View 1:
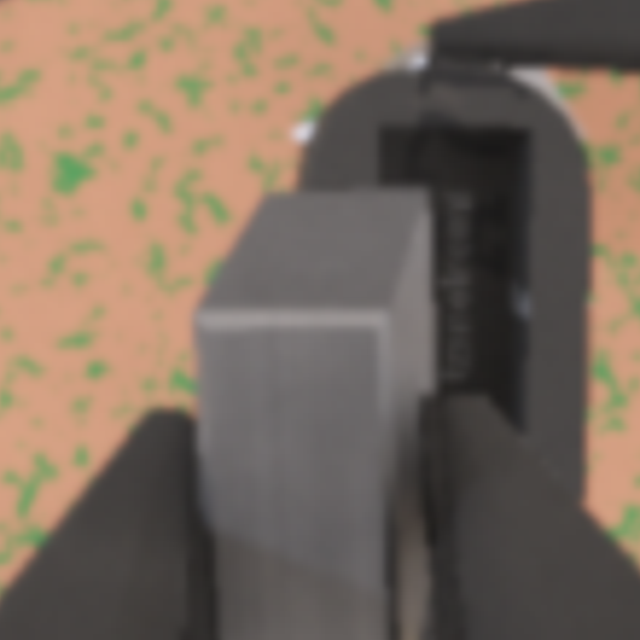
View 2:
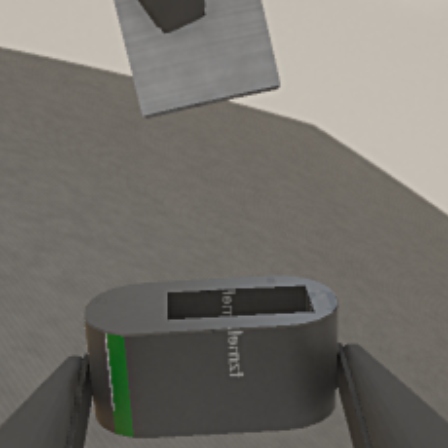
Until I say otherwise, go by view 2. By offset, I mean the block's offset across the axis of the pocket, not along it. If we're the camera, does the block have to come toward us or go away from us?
toward us
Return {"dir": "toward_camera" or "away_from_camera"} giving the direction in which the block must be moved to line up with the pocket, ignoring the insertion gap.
{"dir": "toward_camera"}
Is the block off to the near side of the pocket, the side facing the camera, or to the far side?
far
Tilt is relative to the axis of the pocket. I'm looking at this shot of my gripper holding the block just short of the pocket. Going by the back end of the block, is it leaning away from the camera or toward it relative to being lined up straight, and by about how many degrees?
Away from the camera, 8°
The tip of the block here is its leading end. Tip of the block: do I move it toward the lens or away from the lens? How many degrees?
Away from the lens, 8°
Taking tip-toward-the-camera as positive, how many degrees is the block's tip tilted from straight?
8 degrees
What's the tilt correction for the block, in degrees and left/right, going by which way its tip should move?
10° left
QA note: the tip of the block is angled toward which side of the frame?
Right
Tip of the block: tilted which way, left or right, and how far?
10° to the right
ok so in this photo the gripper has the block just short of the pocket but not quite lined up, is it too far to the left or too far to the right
too far to the left
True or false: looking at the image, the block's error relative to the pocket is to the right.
False
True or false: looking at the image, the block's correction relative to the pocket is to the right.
True
